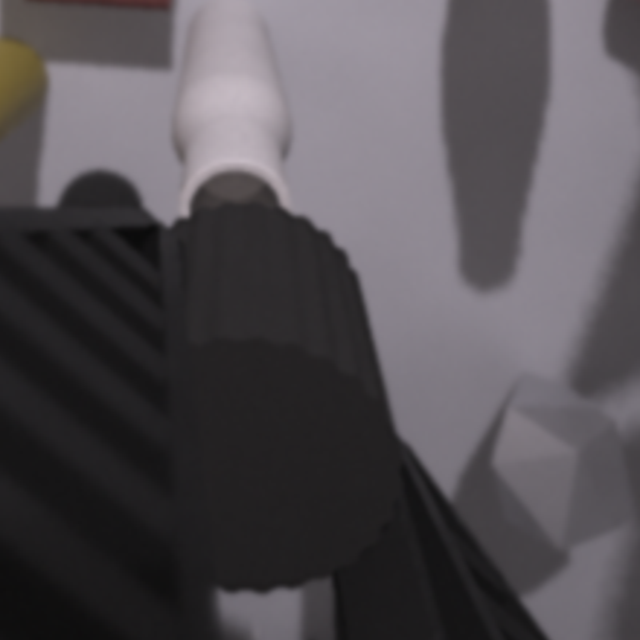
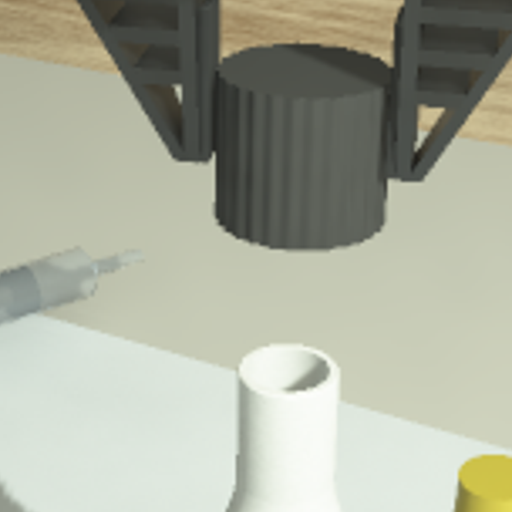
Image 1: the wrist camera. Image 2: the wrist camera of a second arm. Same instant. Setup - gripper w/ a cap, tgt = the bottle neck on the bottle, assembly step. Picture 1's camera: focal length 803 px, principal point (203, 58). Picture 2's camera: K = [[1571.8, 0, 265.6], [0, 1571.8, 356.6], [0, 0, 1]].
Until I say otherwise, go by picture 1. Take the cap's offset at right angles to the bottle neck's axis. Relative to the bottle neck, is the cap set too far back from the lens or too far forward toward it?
Too far forward toward the lens, 1.8 mm.
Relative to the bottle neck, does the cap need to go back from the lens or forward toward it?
Back from the lens, 1.8 mm.
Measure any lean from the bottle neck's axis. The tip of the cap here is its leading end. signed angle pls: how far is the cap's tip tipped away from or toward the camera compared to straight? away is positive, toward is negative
-2°
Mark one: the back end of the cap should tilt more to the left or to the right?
right
